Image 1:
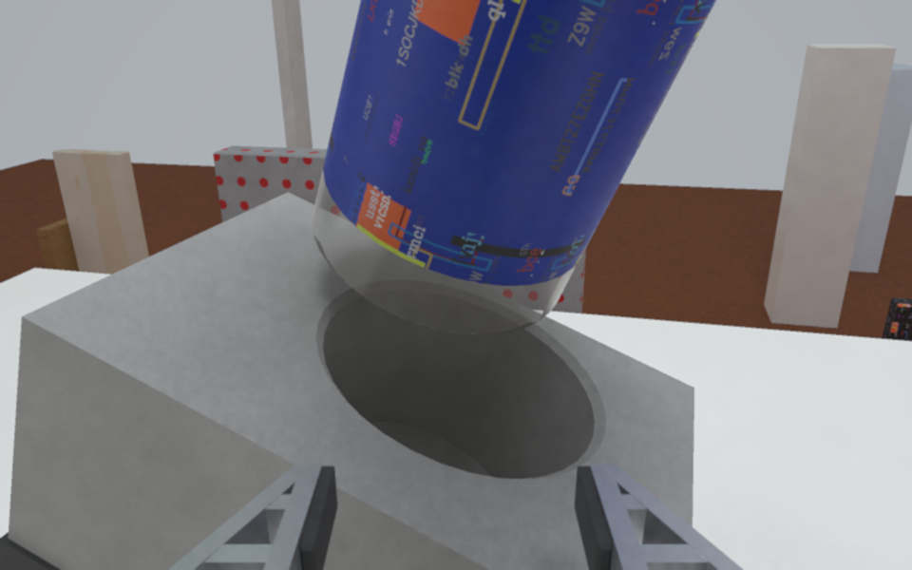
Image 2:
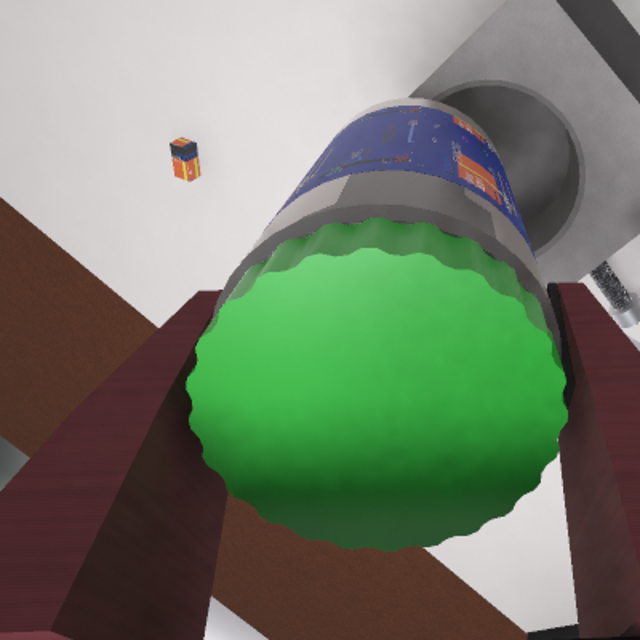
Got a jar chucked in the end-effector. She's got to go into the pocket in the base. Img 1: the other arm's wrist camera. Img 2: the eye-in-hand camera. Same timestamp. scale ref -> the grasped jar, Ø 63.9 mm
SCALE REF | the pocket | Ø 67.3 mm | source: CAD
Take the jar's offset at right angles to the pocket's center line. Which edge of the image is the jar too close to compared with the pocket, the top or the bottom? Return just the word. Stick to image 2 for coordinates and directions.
bottom
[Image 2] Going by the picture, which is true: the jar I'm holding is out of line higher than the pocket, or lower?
lower
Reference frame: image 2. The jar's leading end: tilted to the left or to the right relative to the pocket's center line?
left
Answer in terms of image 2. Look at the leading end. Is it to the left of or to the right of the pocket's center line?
left
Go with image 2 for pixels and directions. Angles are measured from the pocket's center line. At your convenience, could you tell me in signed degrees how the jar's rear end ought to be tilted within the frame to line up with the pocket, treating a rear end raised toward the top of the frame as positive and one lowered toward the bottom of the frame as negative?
+5°
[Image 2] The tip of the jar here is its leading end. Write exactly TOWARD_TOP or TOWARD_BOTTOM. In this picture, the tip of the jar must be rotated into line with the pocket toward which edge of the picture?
TOWARD_BOTTOM
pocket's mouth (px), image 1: (465, 364)
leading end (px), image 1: (438, 249)
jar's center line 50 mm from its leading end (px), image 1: (508, 61)
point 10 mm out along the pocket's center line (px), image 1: (480, 330)
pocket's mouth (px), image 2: (488, 180)
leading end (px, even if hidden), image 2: (413, 190)
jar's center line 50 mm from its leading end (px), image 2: (405, 248)
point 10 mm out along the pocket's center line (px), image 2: (486, 185)
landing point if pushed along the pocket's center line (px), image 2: (421, 181)
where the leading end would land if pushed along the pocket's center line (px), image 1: (418, 302)
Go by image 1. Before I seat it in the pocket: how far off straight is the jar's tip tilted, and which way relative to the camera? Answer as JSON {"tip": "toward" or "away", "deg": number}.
{"tip": "away", "deg": 9}
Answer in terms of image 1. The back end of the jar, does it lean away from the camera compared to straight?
No
